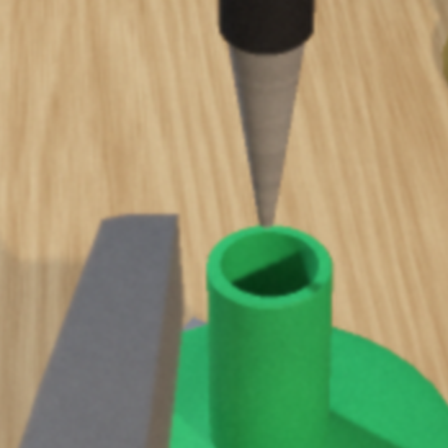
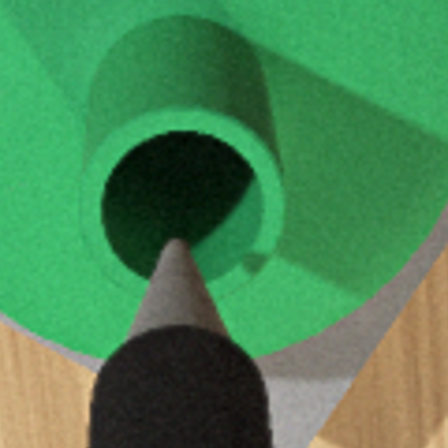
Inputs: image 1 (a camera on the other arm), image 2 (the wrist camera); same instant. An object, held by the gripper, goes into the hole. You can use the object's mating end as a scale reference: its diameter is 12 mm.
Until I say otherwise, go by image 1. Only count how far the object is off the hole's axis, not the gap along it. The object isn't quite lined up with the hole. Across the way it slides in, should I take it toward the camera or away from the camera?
away

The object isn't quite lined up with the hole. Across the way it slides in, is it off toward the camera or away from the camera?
toward

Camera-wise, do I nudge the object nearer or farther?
farther

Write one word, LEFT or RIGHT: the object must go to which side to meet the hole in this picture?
RIGHT

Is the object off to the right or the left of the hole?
It's off to the left.
